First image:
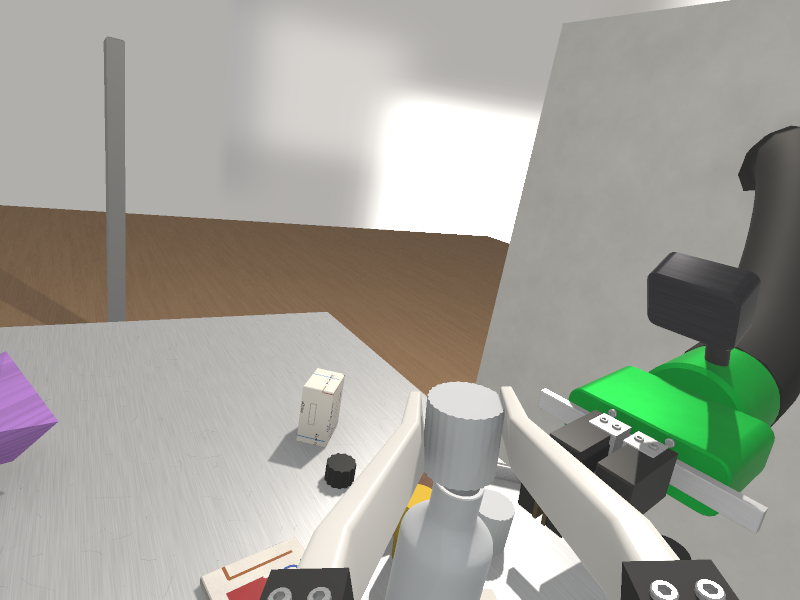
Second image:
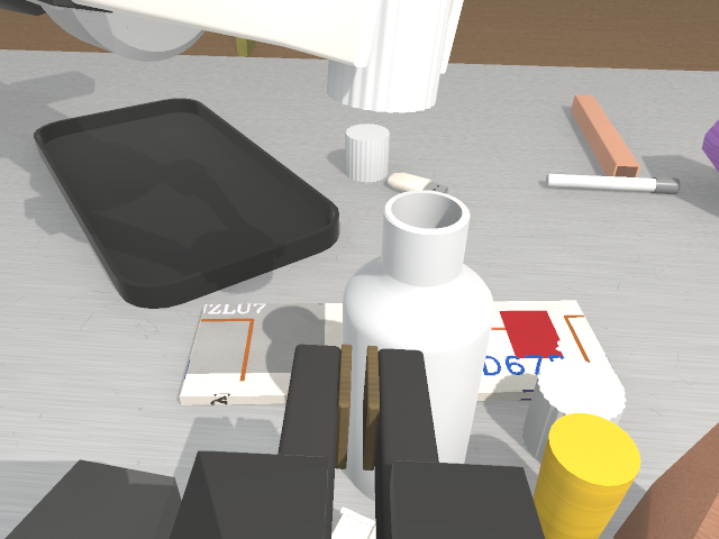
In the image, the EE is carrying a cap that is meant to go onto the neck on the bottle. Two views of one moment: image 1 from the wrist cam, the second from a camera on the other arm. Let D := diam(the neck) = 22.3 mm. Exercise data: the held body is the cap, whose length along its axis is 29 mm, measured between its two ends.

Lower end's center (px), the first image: (458, 466)
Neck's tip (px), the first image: (459, 482)
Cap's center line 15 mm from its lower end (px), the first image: (462, 431)
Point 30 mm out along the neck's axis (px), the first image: (474, 423)
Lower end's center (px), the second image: (381, 96)
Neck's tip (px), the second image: (426, 209)
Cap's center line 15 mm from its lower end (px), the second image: (387, 35)
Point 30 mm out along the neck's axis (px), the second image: (437, 95)
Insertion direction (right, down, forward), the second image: [0.00, 0.81, 0.58]
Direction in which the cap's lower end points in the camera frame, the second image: [-0.08, 0.85, 0.52]
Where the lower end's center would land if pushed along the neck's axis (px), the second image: (377, 175)
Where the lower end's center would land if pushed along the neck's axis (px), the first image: (446, 514)
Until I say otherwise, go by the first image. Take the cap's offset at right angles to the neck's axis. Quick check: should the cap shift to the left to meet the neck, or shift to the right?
It should shift to the right.
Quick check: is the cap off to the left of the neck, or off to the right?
It's off to the left.
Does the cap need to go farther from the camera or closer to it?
Farther from the camera, by 22.5 mm.
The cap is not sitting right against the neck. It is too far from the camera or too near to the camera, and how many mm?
Too near to the camera, by 22.5 mm.
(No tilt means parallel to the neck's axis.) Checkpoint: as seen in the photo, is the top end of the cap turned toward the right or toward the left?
left
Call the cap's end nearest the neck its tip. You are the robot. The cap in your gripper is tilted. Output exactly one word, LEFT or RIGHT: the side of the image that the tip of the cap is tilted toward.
RIGHT
